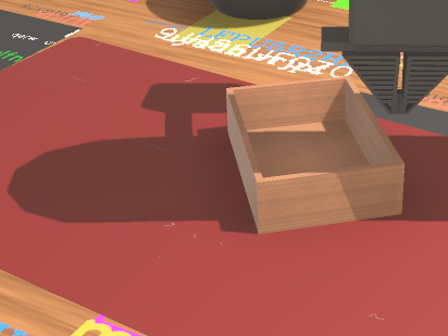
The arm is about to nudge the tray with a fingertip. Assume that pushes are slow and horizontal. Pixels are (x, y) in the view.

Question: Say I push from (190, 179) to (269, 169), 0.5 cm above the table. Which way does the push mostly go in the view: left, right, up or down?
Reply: right

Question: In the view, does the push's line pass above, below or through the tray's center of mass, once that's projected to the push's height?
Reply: Through it

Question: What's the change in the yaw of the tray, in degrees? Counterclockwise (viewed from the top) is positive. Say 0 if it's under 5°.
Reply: 0
